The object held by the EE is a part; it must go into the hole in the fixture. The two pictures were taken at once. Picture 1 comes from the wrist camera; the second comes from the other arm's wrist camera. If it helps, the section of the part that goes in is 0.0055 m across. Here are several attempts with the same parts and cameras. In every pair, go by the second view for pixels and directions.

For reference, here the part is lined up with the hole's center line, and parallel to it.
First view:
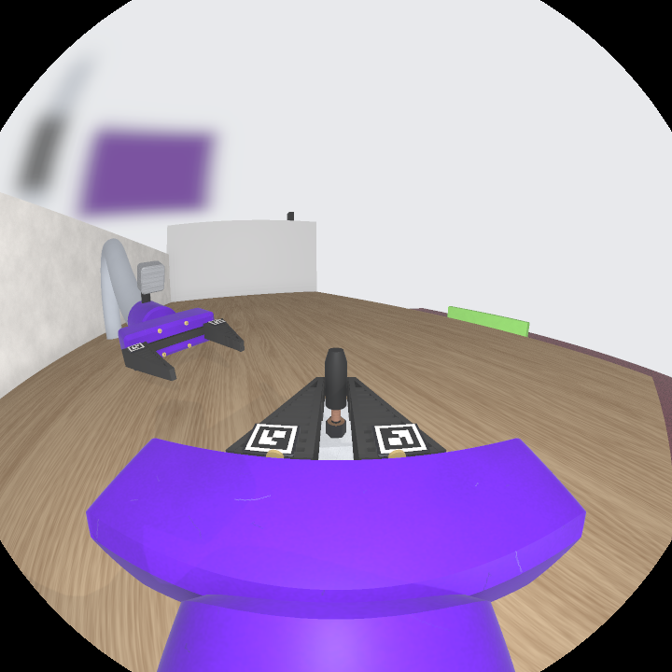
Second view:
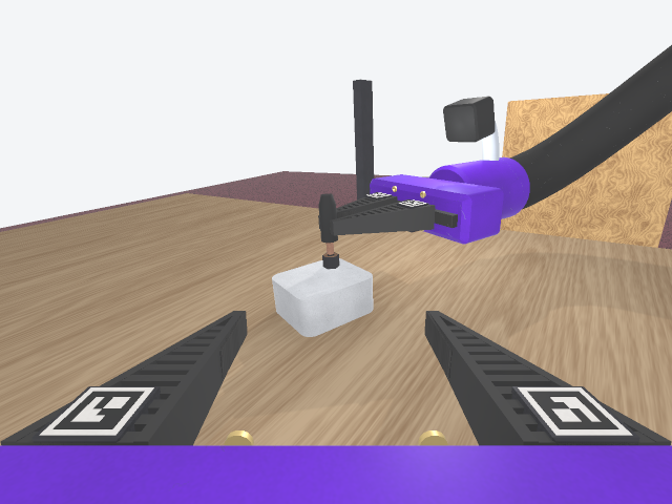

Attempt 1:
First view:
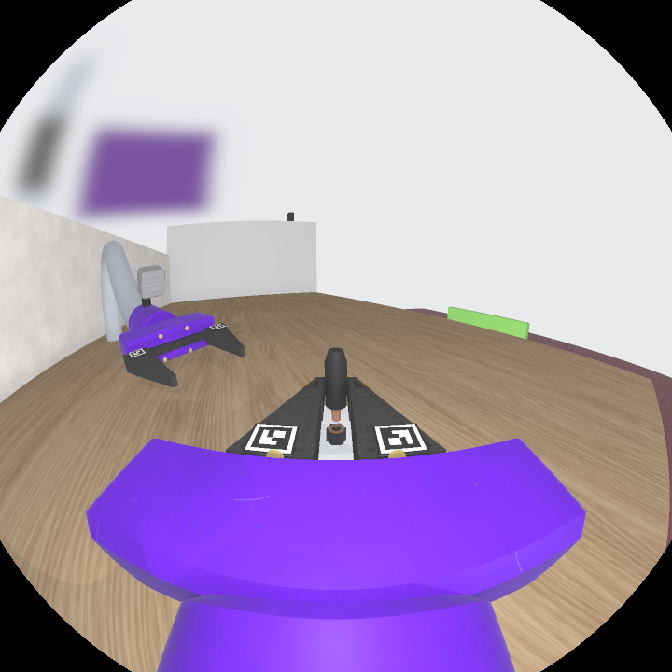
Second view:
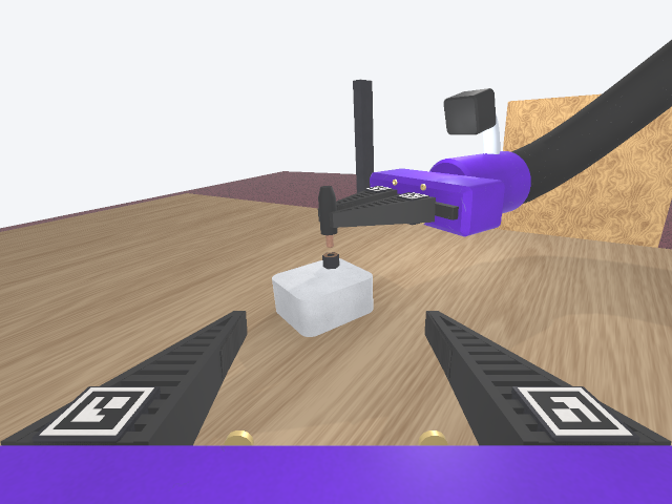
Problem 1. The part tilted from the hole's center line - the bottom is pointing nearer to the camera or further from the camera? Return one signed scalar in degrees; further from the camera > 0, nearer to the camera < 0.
0
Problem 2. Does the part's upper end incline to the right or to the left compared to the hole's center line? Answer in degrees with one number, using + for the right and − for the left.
0
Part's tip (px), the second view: (330, 246)
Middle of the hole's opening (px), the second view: (330, 254)

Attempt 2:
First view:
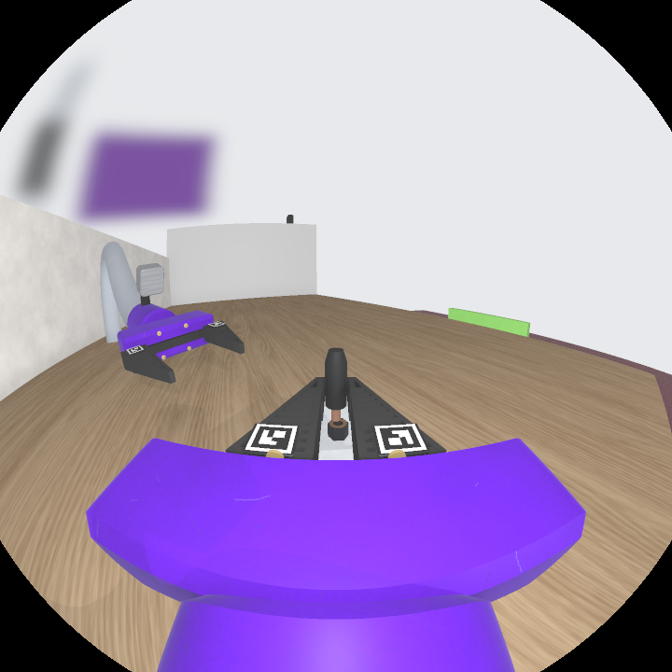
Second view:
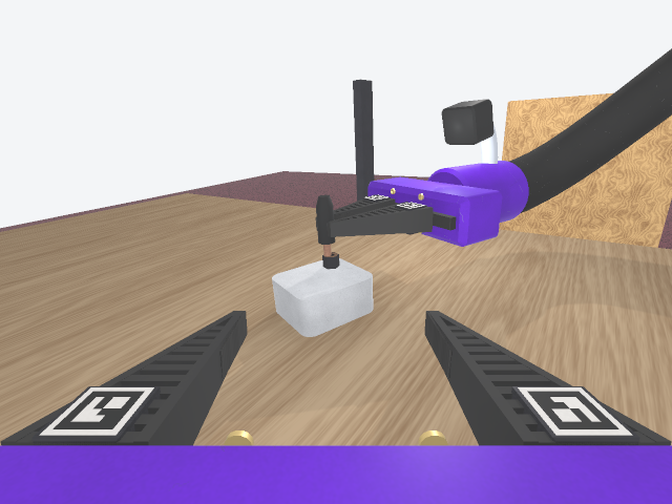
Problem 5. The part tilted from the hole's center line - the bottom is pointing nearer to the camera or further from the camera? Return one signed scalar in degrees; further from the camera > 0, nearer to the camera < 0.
-1
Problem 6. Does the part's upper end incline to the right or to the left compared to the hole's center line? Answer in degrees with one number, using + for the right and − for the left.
0
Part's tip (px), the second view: (327, 256)
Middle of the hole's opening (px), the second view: (330, 254)

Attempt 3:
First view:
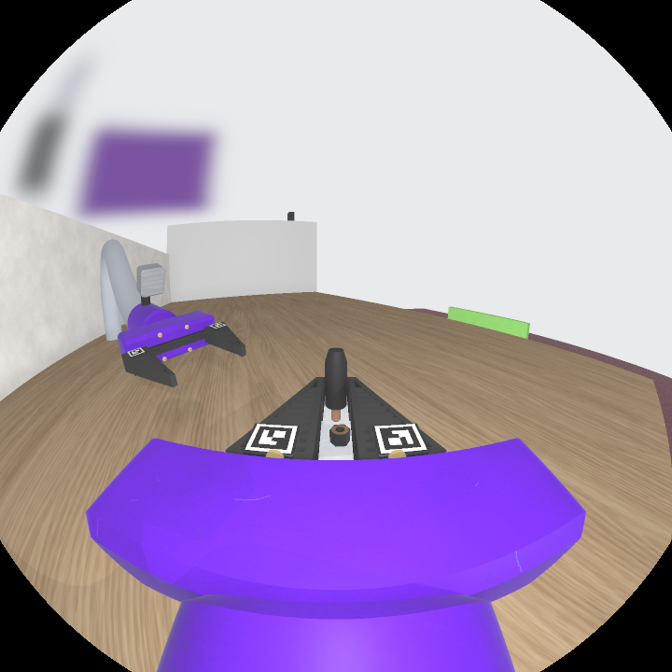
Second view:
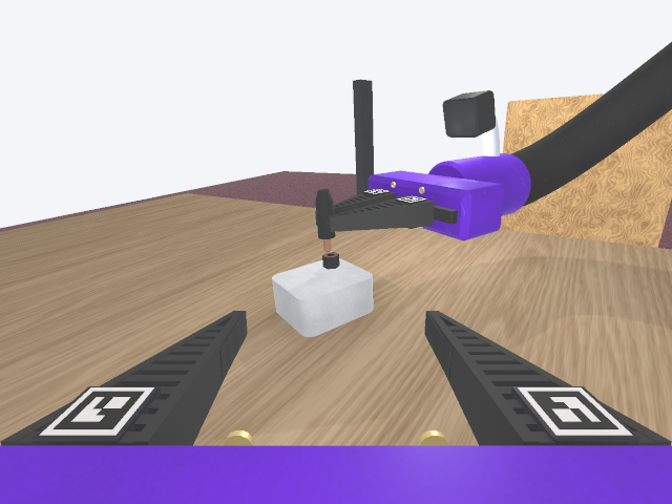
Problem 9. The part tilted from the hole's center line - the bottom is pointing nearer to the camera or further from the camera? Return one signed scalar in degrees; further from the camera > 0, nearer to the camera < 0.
0
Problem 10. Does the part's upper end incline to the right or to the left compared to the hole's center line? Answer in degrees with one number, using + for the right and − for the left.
0
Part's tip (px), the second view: (327, 251)
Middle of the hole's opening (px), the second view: (330, 254)

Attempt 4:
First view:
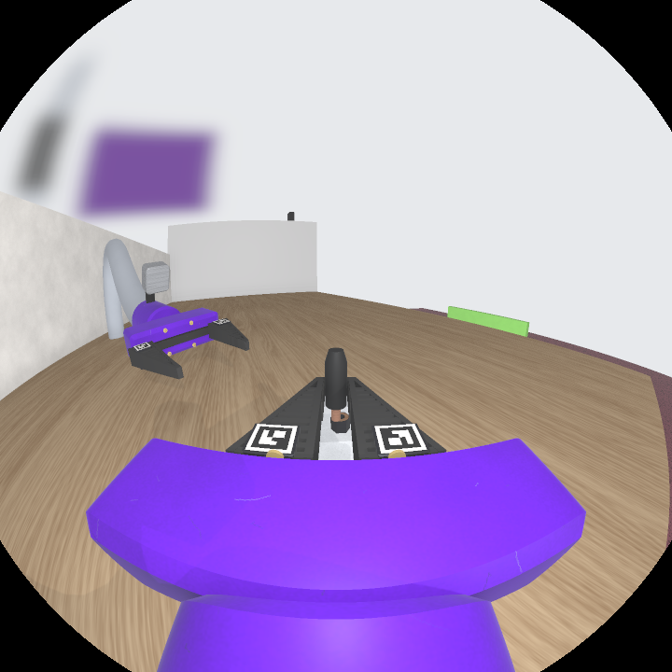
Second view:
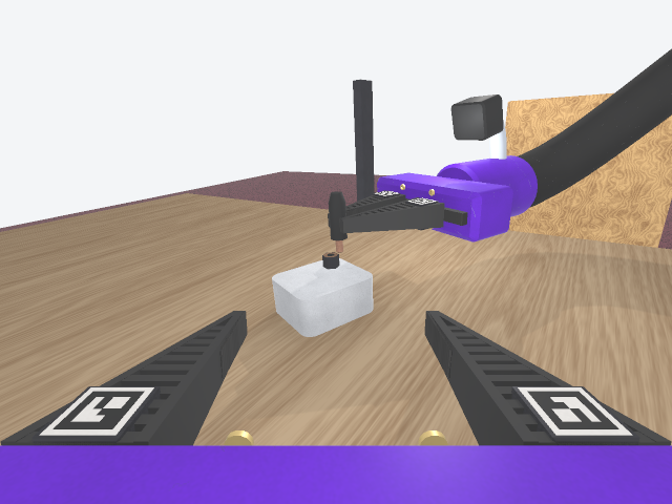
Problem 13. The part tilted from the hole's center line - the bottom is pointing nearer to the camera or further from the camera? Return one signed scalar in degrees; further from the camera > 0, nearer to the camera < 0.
0
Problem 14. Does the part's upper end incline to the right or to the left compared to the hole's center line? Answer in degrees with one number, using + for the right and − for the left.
0
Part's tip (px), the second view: (339, 252)
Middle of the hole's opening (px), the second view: (330, 254)

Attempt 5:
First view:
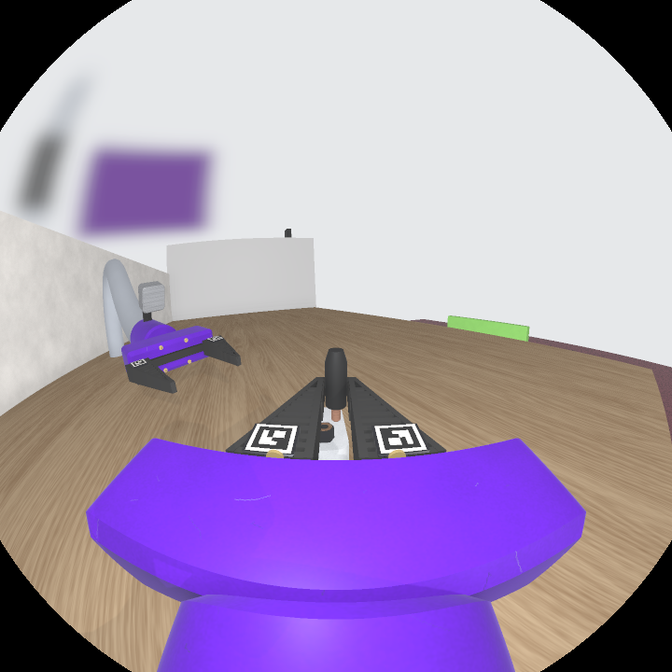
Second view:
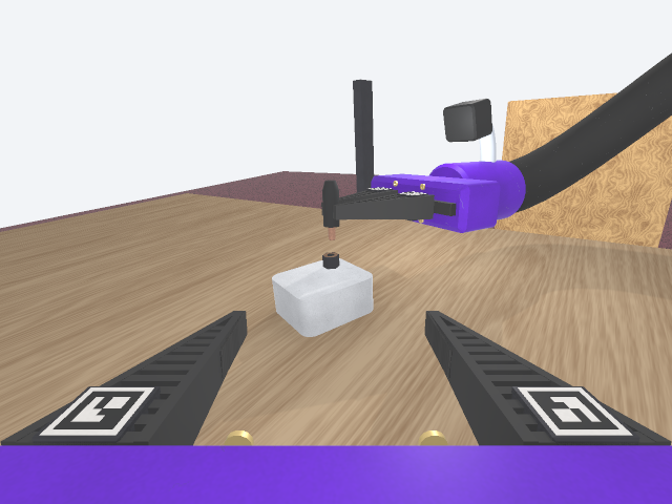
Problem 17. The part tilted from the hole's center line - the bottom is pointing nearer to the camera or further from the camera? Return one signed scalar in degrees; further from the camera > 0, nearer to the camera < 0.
-4
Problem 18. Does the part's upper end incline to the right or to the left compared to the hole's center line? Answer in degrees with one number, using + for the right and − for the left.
2
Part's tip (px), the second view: (332, 239)
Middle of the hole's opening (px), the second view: (330, 254)
